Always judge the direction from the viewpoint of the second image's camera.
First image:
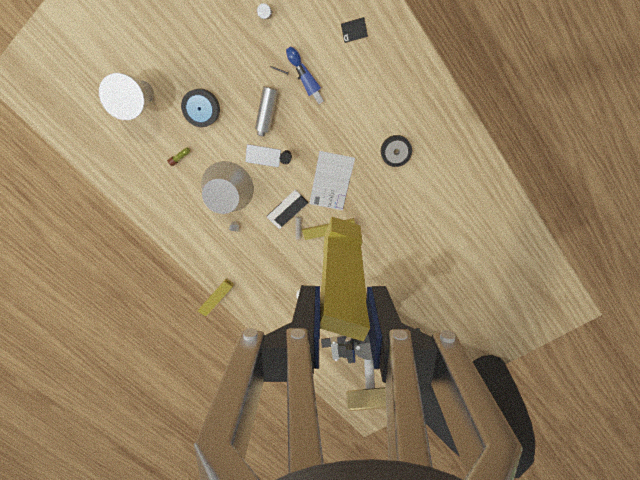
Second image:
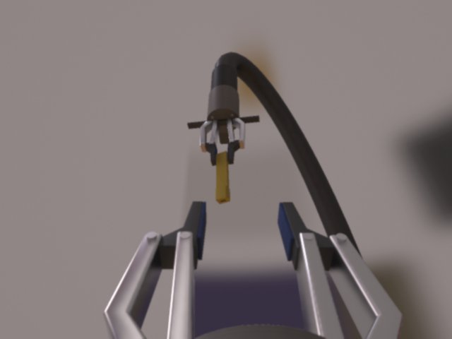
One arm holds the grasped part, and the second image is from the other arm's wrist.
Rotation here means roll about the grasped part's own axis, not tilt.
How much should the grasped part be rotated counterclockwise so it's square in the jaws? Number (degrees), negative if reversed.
-18
